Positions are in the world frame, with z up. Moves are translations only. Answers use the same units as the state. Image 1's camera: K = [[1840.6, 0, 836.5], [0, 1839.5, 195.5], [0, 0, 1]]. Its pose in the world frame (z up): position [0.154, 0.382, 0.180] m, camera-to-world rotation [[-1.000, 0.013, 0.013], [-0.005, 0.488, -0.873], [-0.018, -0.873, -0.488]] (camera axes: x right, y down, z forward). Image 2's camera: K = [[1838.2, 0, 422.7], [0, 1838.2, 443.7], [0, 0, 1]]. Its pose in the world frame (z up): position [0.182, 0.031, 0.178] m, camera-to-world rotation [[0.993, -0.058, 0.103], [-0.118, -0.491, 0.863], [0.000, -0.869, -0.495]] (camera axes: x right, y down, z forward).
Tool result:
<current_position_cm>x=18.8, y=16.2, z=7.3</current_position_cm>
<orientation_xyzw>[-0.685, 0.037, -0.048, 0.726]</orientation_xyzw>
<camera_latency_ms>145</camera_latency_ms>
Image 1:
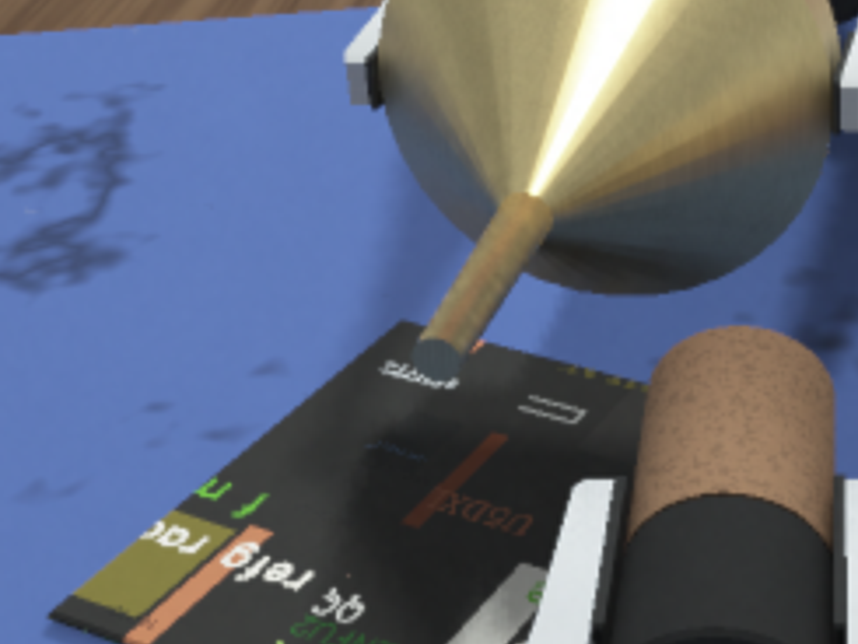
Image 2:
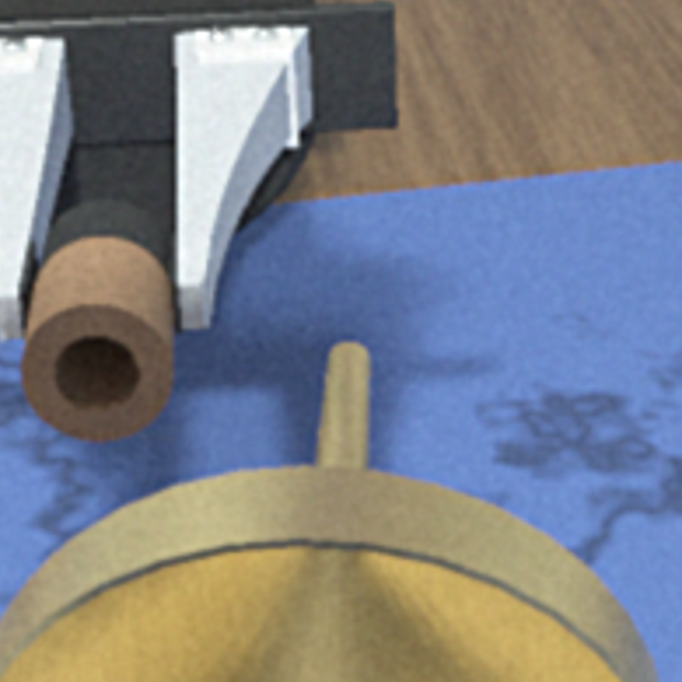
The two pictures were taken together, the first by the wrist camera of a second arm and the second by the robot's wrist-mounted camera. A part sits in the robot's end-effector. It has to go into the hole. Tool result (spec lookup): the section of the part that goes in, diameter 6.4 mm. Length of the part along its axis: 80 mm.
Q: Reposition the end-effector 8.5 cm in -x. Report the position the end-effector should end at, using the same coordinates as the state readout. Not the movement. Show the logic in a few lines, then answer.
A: Now at x=18.8, y=16.2, z=7.3
Move by x=-8.5, y=0.0, z=0.0
x: 18.8 - 8.5 = 10.3
y: 16.2 + 0.0 = 16.2
z: 7.3 + 0.0 = 7.3
=> x=10.3, y=16.2, z=7.3
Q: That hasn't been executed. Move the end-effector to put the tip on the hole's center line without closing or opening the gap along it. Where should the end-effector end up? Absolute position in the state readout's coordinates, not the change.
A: x=15.7, y=16.2, z=7.1
